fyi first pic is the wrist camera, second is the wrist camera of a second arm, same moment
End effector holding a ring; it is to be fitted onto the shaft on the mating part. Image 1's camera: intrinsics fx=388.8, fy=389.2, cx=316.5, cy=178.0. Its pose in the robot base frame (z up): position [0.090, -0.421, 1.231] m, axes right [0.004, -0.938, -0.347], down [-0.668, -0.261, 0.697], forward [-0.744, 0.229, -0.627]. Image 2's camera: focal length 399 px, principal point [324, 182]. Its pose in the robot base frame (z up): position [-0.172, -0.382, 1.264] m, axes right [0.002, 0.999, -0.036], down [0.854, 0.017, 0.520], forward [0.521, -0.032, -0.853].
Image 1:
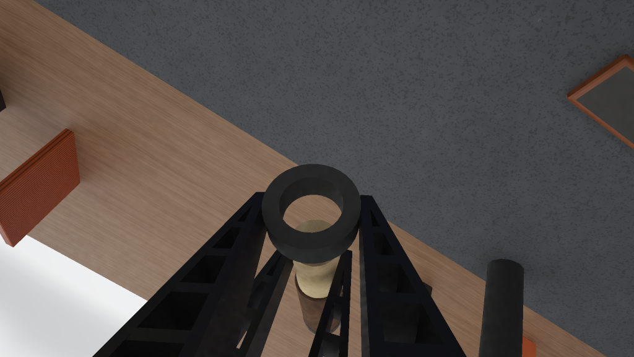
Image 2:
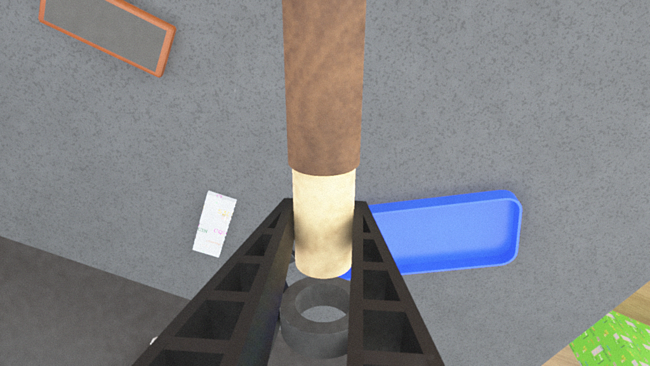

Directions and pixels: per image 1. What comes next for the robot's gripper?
It's lined up and straight, so guide it straight on.
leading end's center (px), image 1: [312, 220]
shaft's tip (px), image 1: [315, 242]
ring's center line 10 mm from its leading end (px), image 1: [311, 207]
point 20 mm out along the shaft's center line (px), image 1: [312, 220]
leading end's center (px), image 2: [323, 301]
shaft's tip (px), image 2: [323, 260]
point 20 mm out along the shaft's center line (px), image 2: [323, 299]
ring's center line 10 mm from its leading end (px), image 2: [323, 319]
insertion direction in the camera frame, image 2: [0.00, -0.91, -0.41]
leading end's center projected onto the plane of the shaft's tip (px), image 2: [323, 261]
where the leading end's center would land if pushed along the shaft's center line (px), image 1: [315, 242]
